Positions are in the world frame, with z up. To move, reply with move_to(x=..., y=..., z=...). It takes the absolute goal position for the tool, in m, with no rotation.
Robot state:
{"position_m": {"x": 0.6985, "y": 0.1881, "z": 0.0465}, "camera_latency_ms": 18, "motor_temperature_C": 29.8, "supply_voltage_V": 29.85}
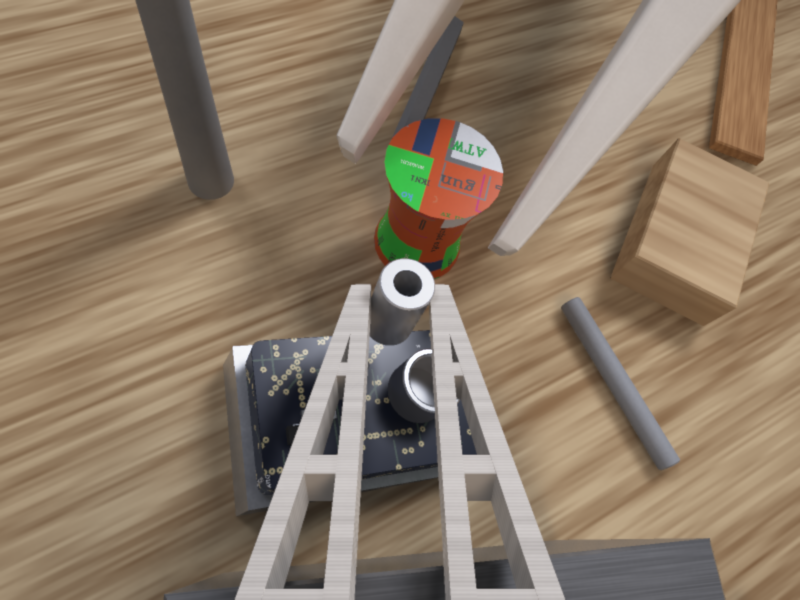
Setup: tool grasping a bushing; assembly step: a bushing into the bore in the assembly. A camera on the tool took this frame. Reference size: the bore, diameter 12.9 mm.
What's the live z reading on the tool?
0.0465 m
